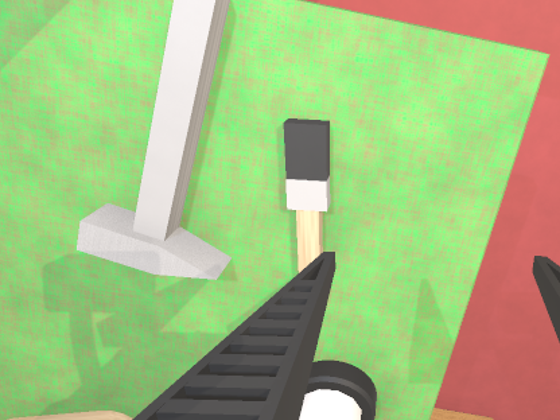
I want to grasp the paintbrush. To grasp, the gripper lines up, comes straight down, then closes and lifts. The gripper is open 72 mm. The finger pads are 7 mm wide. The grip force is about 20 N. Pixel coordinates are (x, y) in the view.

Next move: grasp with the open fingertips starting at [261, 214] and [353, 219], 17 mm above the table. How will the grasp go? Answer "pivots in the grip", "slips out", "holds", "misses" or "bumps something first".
misses
